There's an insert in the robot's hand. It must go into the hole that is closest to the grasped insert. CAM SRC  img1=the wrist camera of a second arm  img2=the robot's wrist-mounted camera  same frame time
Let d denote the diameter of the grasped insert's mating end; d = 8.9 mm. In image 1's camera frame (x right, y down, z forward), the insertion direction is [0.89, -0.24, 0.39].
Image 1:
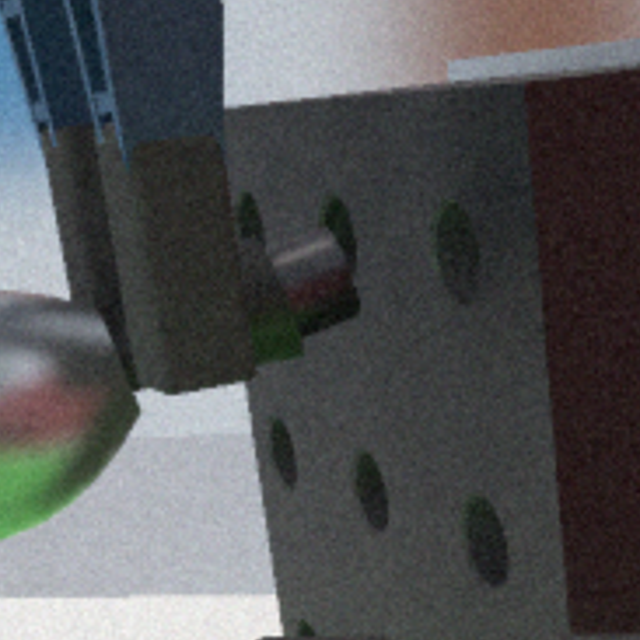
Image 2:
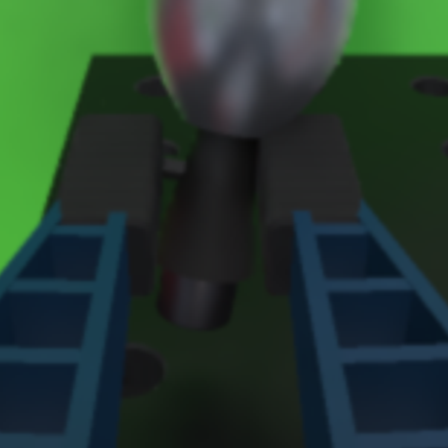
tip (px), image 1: (342, 270)
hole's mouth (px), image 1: (454, 255)
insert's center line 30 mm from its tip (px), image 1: (45, 390)
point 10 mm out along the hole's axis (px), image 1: (355, 271)
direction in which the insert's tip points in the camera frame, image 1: [0.90, -0.40, 0.14]
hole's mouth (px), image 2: (125, 369)
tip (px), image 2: (192, 314)
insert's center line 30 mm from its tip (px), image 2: (240, 58)
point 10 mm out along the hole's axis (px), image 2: (120, 303)
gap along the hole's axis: 8.0 mm
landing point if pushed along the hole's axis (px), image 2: (193, 365)
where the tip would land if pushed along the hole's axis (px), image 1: (417, 258)
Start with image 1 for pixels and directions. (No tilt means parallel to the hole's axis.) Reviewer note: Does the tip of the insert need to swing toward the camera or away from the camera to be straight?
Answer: The tip needs to swing 12° away from the camera.
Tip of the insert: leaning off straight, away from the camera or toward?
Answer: Toward
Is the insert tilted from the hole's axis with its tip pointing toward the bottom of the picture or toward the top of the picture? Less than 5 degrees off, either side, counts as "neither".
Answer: up
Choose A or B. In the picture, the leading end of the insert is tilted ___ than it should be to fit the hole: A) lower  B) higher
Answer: B
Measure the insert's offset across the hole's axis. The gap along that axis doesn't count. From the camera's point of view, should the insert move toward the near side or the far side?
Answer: Toward the near side.
